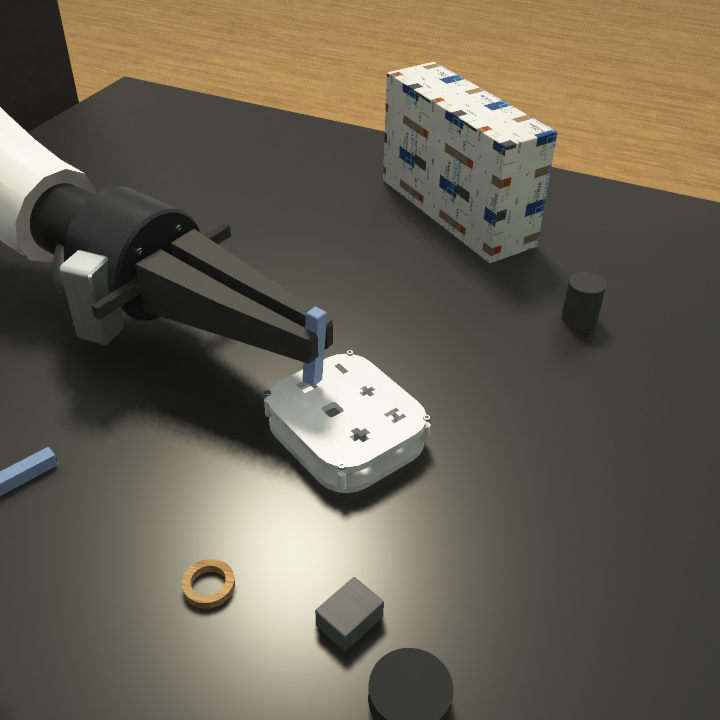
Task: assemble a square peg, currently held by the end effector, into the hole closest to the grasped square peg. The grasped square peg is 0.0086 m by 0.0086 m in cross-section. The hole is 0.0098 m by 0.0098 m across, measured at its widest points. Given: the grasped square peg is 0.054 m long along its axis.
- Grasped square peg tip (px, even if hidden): x=312, y=380
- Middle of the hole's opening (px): x=307, y=385
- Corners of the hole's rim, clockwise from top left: x=295, y=384, x=308, y=378, x=318, y=386, x=305, y=393
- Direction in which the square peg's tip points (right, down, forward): [-0.08, 0.74, 0.67]
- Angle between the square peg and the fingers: 94°
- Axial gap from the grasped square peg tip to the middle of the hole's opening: 4.1 mm
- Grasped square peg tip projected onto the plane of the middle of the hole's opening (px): x=312, y=385
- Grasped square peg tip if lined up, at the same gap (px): x=306, y=380
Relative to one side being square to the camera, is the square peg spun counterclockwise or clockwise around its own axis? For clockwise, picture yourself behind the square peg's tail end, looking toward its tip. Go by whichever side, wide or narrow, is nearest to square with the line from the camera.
Clockwise
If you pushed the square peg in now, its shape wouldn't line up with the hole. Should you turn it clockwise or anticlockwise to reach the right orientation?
Turn it clockwise.
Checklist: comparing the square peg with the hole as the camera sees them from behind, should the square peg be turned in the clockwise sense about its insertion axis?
Yes
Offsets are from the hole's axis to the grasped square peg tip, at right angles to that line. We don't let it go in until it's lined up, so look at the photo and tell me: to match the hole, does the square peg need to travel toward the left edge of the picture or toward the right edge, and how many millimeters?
Toward the left edge, 3.3 mm
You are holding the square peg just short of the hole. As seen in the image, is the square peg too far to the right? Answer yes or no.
Yes
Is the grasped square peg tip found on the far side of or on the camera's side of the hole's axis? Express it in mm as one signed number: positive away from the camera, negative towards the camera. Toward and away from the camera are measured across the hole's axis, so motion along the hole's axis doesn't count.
-0.4
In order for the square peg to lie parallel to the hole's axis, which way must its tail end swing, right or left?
Left
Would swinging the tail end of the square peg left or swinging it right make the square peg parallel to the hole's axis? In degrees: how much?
4° left
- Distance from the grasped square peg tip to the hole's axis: 3.3 mm
